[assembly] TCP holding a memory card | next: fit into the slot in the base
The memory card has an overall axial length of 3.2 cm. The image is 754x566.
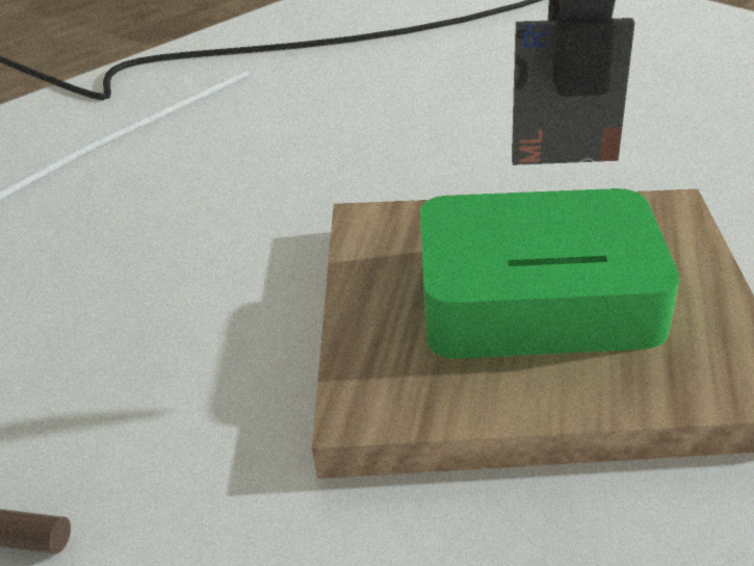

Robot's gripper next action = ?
It's lined up and straight, so slide it straight in.

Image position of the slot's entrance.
(557, 261)

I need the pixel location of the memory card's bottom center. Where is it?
(564, 161)

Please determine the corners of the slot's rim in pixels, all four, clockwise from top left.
(507, 260), (605, 255), (607, 262), (508, 266)

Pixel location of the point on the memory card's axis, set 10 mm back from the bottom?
(567, 120)

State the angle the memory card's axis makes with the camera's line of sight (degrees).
60

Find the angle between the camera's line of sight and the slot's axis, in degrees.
54

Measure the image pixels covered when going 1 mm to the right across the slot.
4.1

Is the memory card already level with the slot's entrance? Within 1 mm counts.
No

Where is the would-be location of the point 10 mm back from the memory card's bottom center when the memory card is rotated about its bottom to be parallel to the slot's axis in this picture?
(568, 120)

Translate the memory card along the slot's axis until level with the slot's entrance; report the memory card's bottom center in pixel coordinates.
(557, 261)
